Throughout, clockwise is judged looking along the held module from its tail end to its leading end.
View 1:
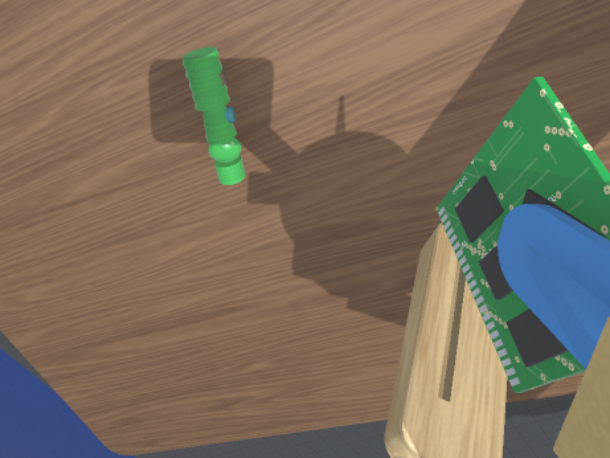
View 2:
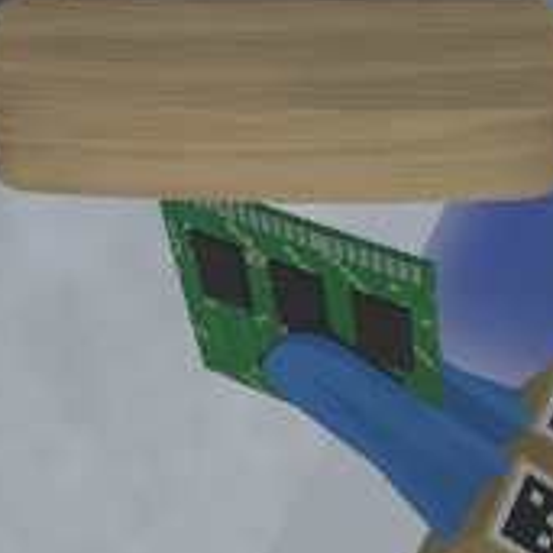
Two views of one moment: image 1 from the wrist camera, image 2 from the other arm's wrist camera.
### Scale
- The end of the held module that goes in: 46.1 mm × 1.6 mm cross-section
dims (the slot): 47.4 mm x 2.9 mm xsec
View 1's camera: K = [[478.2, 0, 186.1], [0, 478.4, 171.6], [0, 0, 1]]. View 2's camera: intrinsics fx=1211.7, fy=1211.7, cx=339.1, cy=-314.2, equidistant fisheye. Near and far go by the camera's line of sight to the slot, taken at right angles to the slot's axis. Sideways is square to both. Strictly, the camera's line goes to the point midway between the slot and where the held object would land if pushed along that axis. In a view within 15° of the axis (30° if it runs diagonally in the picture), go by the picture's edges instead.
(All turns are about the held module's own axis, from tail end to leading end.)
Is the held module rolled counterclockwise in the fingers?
Yes
